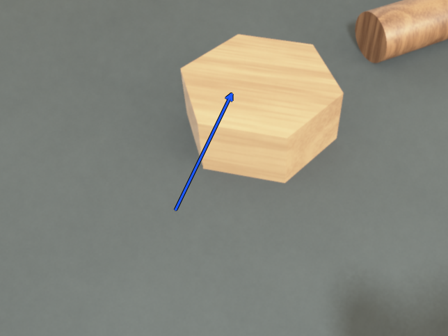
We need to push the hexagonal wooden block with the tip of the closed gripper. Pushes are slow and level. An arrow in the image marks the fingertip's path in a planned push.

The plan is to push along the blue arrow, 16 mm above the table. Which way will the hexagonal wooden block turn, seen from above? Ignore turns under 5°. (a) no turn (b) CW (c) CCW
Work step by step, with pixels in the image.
The push goes from (175, 209) to (231, 94).
In the image, it goes mostly up.
The center of mass is at (260, 104). Projected to the push's height, it's at (260, 96).
The push's line passes left of the center of mass.
Pushing up, left of the center of mass, turns it clockwise.
Answer: b
